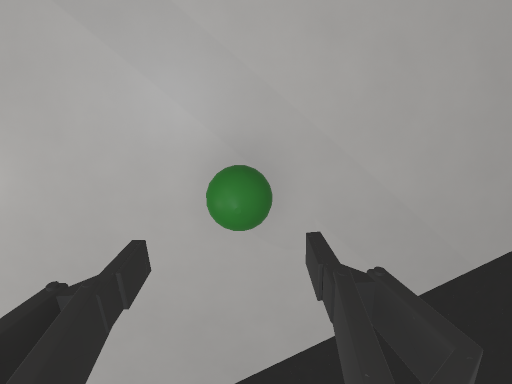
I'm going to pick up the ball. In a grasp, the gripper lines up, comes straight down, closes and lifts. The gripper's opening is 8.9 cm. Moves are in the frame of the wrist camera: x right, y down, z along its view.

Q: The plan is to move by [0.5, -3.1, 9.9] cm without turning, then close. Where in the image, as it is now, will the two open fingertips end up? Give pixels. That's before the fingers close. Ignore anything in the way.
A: [195, 196] and [292, 192]

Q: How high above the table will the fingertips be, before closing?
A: 1.7 cm

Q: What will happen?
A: It's held firmly, and lifts cleanly.

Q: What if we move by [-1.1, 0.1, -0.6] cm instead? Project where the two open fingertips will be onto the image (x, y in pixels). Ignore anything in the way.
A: [124, 260] and [287, 252]

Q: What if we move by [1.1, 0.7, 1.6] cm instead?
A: [175, 260] and [318, 254]

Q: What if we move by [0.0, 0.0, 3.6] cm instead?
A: [168, 243] and [296, 237]

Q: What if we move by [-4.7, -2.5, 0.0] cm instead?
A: [66, 211] and [223, 204]
